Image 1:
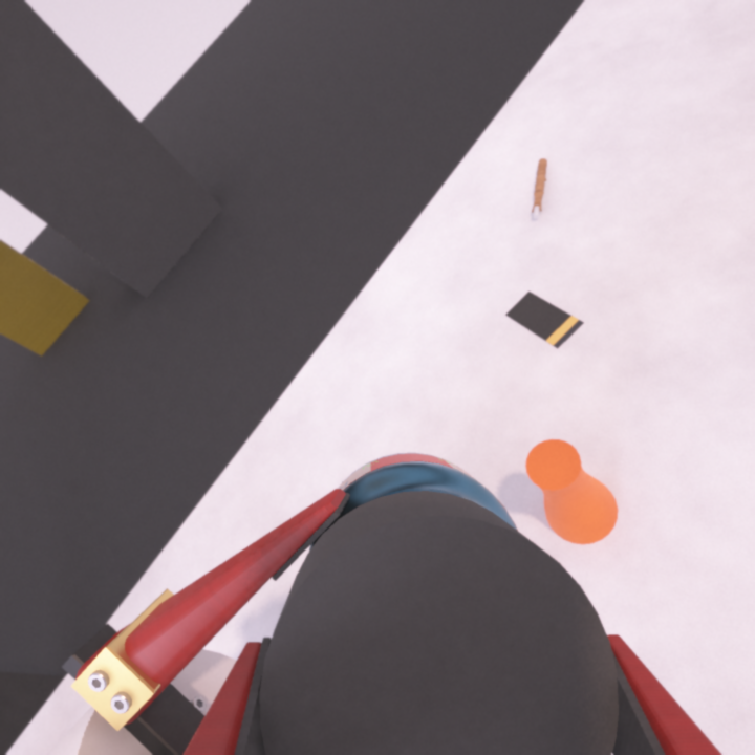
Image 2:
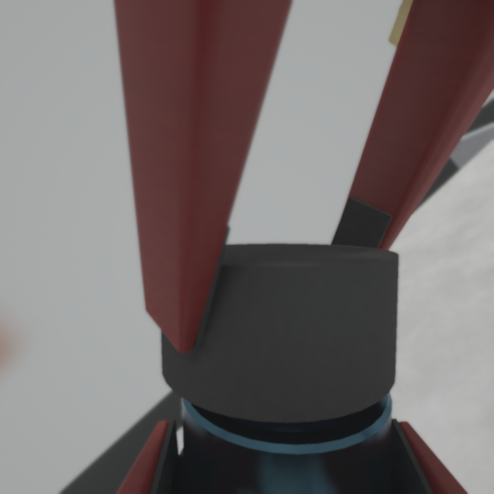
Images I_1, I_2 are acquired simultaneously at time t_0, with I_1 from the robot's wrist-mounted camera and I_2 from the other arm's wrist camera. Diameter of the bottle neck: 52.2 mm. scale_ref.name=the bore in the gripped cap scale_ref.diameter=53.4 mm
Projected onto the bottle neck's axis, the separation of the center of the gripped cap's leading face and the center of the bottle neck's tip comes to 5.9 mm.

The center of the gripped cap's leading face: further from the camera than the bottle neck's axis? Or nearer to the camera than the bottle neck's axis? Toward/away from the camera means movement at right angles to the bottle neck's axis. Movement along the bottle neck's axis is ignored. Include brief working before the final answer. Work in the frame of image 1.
Image 1: leading end at (421, 627), bottle neck at (428, 619)
Image 2: leading end at (275, 358), bottle neck at (283, 378)
Let g be the gap along the axis, d the offset away from image 1's camera, and s the offset to the right in image 1
s ≈ -2.0 mm
In image 1 it looks 1.0 mm out along the axis: 0.39 g + 0.92 d + 0.02 s = 1.0
In image 2 it looks 4.7 mm out along the axis: 0.89 g - 0.22 d + 0.41 s = 4.7
Solving: g = 5.9 mm, d = -1.4 mm
Answer: Nearer
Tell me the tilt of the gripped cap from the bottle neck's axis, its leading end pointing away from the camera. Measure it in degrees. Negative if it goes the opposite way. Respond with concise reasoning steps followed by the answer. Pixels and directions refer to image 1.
If it were straight, the gripped cap would be seen about 24° from end-on
It's seen about 22° from end-on
Its rear end leans 24 - 22 = 2° nearer to the camera, so its leading end points further from the camera
Answer: 2
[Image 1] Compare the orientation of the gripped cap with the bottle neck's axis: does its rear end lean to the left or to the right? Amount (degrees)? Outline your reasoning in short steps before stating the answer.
Leading end at (421, 627)
20 mm back along its center line: (434, 675)
If it were straight, that would be at (431, 678)
The difference has a component of 3.3 px to the right
At about 5.86 px/mm, that's 3.3 / 5.86 = 0.6 mm
Its rear end leans asin(0.6 / 20) = 2° that way, so its leading end points to the left
Answer: Right, 2°
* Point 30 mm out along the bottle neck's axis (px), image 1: (448, 697)
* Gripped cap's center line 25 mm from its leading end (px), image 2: (275, 260)
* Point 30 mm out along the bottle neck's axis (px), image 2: (284, 264)
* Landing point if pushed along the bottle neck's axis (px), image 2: (275, 380)
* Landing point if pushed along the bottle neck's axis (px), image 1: (418, 615)
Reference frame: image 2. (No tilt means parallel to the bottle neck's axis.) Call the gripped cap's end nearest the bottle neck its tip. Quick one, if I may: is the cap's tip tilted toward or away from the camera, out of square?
Toward
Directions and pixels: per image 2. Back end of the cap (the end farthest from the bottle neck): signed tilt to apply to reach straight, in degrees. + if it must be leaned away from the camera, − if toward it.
-2°
